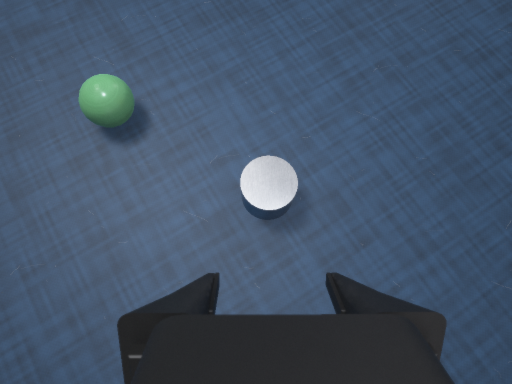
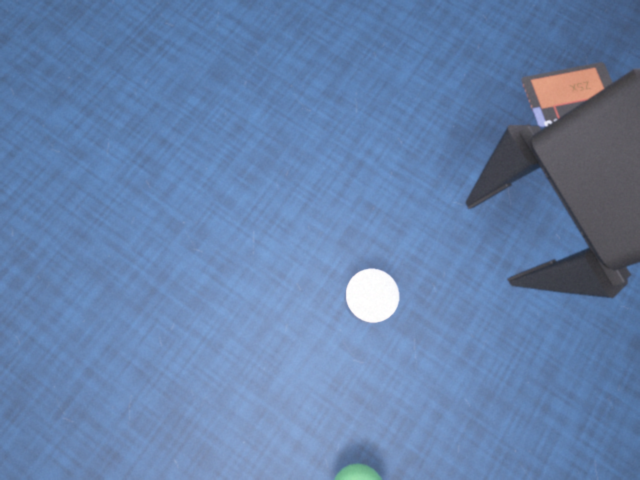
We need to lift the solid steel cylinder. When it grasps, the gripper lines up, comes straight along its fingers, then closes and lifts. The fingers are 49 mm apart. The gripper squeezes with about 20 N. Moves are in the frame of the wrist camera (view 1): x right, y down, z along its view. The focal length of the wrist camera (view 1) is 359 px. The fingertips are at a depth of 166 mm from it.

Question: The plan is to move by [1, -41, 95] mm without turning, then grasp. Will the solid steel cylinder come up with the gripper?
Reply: Yes
